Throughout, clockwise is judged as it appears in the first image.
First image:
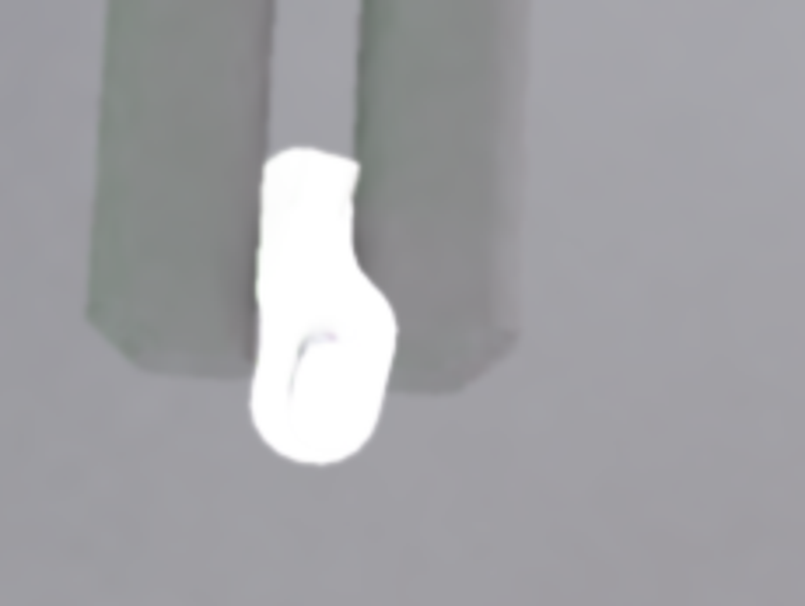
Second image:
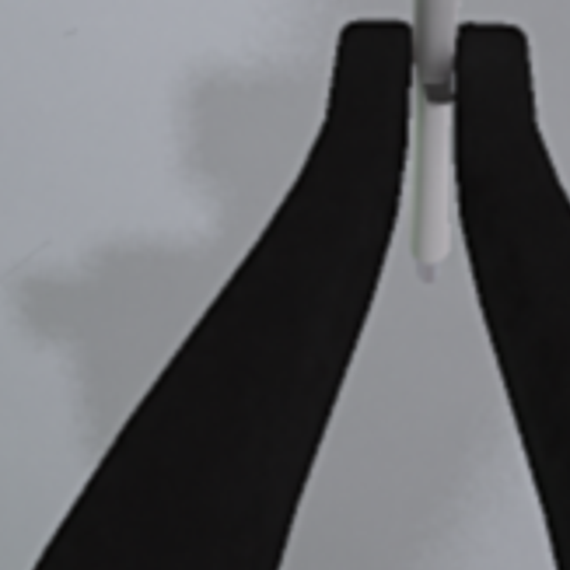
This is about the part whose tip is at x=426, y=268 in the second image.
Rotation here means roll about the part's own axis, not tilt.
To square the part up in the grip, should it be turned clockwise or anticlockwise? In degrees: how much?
anticlockwise, 10°
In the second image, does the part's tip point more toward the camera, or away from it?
away
